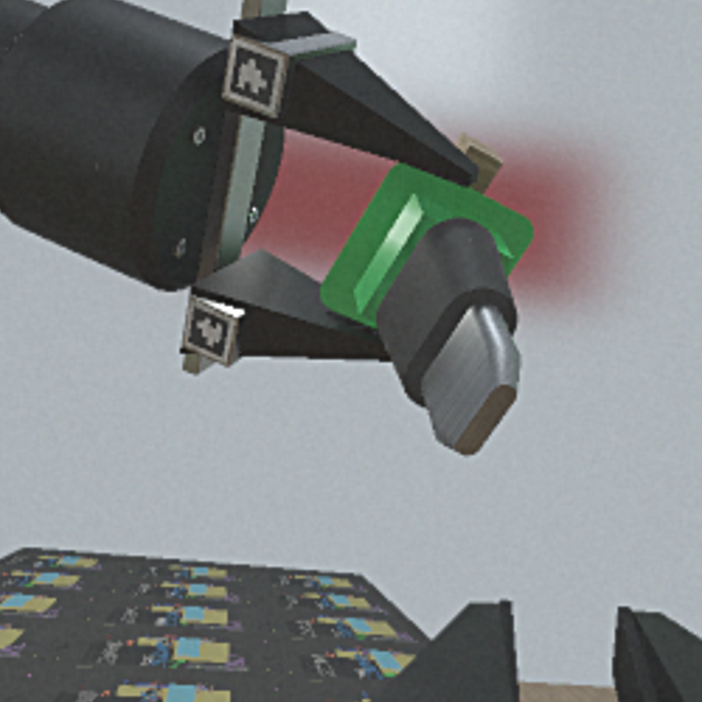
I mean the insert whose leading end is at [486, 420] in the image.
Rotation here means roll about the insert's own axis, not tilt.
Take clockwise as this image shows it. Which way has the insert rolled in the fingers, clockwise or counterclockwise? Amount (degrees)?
Clockwise, 17°

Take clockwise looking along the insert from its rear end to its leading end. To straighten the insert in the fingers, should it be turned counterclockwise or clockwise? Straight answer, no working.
Clockwise

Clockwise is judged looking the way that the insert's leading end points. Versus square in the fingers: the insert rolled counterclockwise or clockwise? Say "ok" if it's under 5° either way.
Counterclockwise

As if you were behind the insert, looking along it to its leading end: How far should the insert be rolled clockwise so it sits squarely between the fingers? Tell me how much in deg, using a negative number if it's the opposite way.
17
